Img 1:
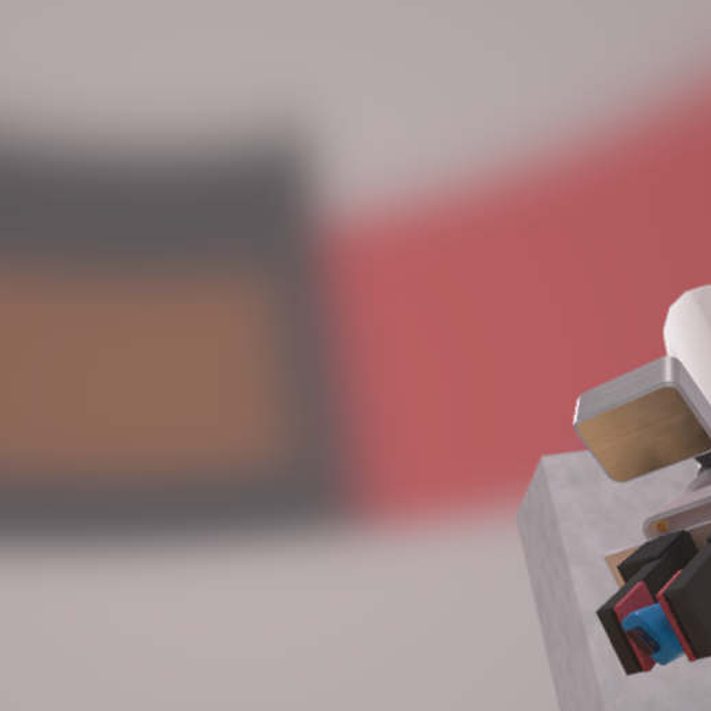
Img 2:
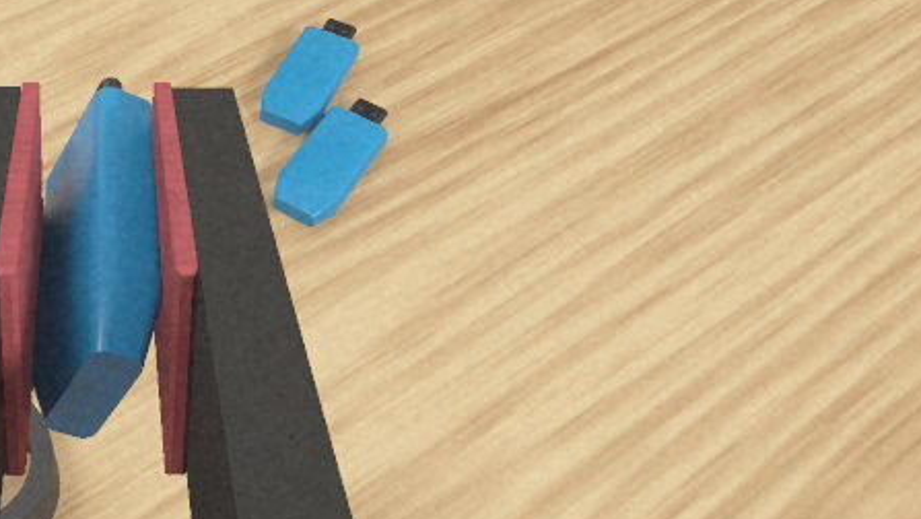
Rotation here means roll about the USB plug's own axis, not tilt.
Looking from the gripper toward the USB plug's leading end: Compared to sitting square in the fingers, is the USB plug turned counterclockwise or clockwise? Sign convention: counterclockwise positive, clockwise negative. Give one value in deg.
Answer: -24
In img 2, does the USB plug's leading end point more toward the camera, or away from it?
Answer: Away
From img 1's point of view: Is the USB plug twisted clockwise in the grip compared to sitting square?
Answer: No
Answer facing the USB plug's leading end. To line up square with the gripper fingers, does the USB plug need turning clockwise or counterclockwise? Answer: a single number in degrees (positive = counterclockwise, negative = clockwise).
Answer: -24
